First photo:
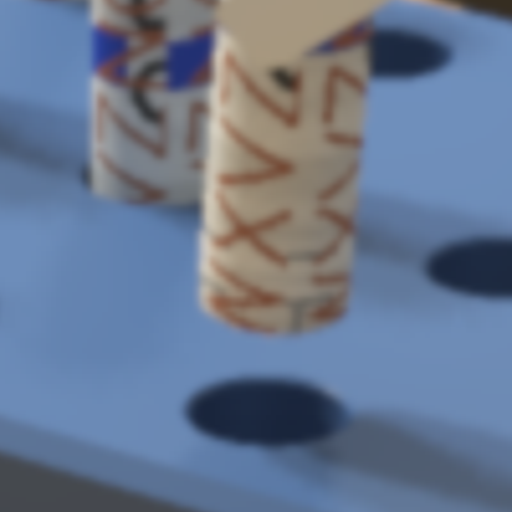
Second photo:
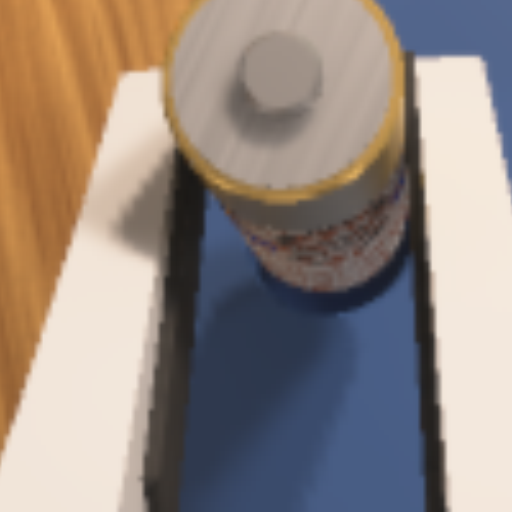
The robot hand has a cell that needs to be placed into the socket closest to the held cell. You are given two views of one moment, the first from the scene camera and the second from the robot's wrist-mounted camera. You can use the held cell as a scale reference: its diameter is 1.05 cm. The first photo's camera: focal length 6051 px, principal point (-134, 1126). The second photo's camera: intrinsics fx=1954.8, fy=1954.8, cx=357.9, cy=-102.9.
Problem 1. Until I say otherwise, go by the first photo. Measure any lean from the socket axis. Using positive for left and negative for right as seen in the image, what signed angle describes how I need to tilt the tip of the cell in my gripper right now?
-3.2°

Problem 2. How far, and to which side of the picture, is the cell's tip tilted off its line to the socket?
3.2° to the left
